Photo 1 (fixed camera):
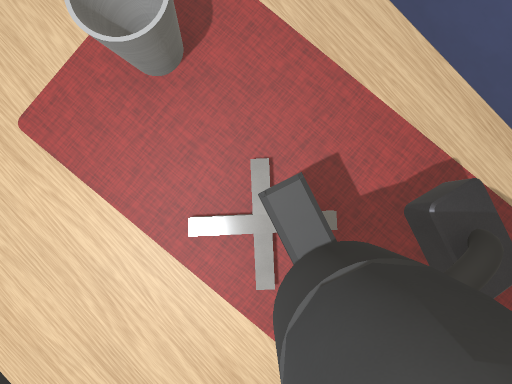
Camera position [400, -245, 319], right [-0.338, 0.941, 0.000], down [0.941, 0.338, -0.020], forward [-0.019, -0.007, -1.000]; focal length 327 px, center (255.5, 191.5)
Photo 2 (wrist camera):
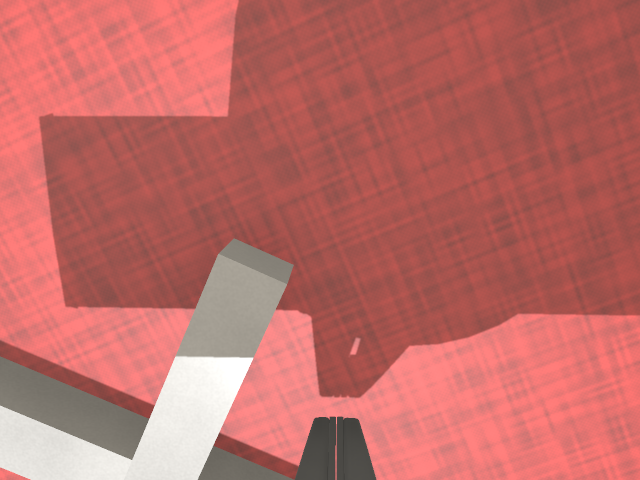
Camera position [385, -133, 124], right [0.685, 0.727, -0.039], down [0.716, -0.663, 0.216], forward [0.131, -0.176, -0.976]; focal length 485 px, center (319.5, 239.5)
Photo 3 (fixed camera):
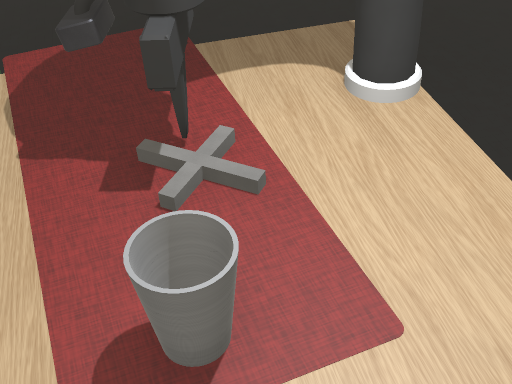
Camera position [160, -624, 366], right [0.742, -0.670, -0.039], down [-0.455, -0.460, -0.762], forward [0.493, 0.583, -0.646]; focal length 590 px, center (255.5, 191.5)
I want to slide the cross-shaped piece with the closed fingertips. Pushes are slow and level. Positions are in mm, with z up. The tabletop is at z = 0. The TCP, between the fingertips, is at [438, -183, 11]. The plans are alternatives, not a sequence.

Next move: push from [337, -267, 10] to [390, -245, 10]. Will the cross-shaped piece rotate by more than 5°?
No

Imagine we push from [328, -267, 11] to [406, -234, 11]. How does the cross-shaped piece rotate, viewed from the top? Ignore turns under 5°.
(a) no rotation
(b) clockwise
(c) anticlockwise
a

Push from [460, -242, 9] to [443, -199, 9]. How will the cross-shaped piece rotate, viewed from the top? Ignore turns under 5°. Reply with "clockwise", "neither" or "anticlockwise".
anticlockwise

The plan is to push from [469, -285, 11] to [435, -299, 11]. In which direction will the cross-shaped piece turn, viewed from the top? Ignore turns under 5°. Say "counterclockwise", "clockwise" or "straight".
clockwise

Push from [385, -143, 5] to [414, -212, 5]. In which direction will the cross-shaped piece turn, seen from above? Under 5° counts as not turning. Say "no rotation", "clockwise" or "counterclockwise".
no rotation

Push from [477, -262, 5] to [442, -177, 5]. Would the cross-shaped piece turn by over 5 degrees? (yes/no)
yes
